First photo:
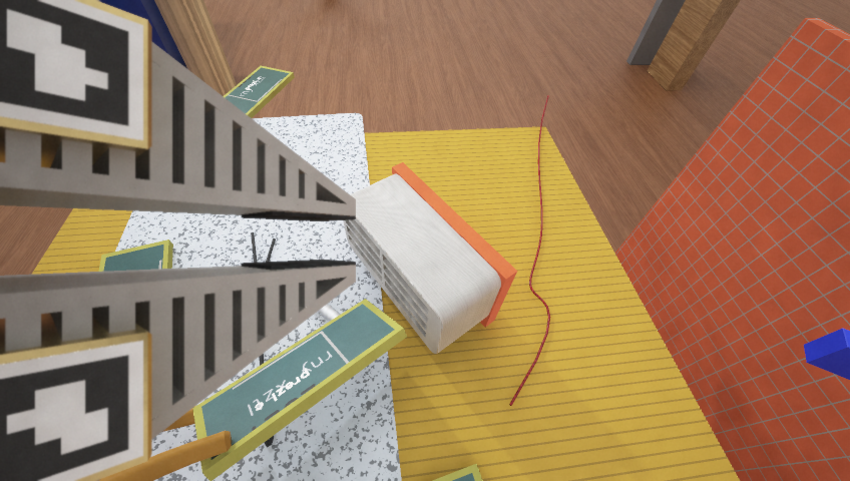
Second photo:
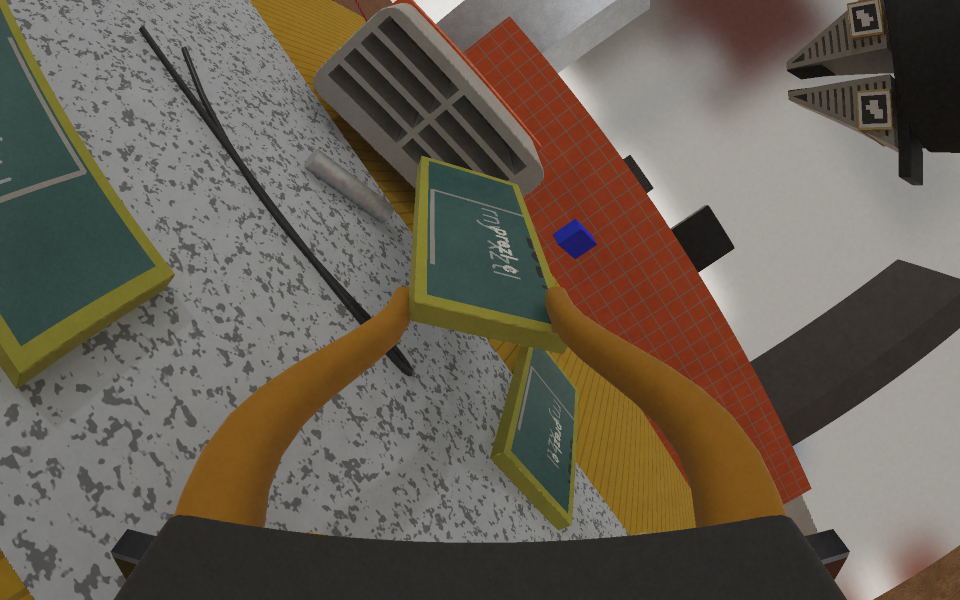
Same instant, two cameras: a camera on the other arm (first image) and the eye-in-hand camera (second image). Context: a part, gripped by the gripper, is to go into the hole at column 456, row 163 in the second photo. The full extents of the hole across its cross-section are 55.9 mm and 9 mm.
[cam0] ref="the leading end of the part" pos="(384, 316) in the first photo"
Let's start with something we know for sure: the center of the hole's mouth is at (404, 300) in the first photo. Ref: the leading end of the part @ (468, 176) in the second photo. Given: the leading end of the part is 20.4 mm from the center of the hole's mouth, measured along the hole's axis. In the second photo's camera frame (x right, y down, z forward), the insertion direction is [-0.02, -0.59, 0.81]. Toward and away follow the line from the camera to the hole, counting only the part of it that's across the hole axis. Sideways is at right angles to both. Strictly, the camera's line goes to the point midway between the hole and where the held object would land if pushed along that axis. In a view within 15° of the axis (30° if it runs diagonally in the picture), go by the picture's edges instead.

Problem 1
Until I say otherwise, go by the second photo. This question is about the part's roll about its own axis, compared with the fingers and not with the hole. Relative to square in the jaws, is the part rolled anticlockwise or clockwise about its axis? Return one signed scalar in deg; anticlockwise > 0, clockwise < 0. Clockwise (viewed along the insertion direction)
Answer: -20.0
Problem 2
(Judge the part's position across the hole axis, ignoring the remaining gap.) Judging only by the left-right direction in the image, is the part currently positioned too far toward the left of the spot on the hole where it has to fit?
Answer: No
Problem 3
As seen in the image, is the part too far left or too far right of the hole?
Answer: Too far right
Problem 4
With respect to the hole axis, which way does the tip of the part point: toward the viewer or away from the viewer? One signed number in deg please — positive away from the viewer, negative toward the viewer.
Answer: -0.3
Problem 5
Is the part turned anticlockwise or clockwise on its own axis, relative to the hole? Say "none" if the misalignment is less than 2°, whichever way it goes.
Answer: Anticlockwise
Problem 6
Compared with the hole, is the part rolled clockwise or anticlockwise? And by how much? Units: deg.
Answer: Anticlockwise, 30.1°
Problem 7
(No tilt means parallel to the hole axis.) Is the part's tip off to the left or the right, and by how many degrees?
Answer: The left, 3.5°
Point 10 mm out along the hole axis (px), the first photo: (393, 307)
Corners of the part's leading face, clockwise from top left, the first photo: (365, 298), (404, 327), (407, 336), (368, 306)
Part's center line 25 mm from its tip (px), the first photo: (355, 336)
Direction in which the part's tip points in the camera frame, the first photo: [0.76, -0.46, 0.45]
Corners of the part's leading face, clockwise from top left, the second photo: (421, 155), (517, 184), (512, 196), (417, 168)
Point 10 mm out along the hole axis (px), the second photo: (455, 169)
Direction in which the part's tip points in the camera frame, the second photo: [-0.08, -0.59, 0.80]
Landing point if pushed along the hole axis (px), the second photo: (468, 163)
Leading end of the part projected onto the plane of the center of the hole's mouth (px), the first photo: (407, 301)
